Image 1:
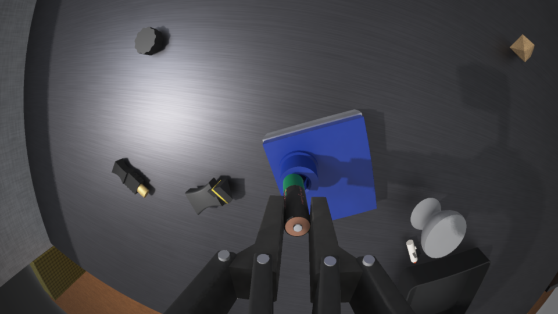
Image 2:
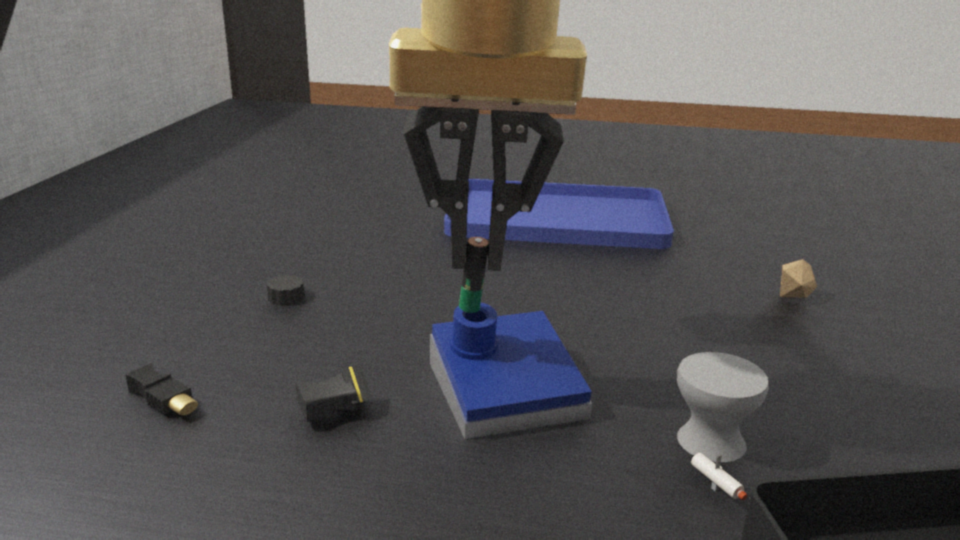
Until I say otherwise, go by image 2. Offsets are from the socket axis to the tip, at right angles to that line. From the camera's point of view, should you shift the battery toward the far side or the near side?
The near side

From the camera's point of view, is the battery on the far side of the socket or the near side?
The far side

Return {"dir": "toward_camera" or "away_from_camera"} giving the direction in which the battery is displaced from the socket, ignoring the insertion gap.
{"dir": "away_from_camera"}

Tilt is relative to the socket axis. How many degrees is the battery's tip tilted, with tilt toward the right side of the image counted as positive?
-3°

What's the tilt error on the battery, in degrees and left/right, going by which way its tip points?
3° left

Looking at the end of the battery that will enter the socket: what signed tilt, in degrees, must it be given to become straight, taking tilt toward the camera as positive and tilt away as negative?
-2°

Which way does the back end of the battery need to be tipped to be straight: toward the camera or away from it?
The back end needs to be tipped toward the camera.

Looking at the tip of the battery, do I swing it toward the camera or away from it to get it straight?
Away

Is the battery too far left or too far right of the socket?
left

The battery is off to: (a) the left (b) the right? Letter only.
a
